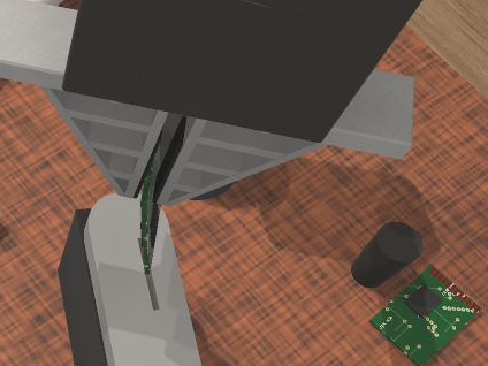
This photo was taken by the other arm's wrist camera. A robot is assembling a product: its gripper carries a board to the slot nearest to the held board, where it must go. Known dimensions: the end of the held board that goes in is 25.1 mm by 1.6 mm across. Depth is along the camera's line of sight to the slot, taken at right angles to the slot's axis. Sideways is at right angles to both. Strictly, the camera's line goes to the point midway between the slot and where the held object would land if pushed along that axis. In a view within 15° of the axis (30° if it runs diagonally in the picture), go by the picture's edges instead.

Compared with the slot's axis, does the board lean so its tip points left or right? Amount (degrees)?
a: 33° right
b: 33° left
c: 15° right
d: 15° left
c

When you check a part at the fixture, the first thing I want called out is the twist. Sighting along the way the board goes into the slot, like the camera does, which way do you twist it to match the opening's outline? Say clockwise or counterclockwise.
counterclockwise

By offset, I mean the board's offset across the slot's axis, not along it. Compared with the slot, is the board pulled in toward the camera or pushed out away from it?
Pushed out

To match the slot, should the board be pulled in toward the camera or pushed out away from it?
Pulled in

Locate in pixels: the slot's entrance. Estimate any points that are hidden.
[148, 273]

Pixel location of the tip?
[152, 239]

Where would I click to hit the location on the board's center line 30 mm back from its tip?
[150, 181]

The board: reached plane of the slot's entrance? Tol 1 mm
No

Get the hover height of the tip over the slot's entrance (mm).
11.7 mm

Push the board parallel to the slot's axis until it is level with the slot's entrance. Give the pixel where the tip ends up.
[144, 257]

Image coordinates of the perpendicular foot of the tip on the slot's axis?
[157, 256]
